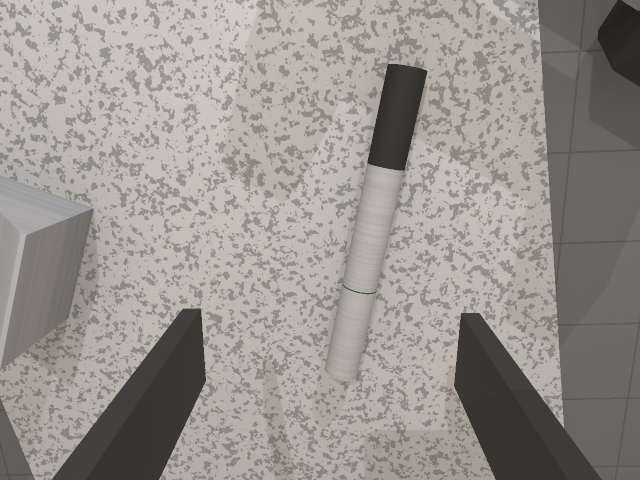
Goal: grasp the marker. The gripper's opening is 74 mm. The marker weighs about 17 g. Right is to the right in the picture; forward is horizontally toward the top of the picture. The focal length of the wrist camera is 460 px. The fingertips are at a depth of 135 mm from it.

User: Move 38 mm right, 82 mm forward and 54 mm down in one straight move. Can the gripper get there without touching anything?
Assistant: Yes
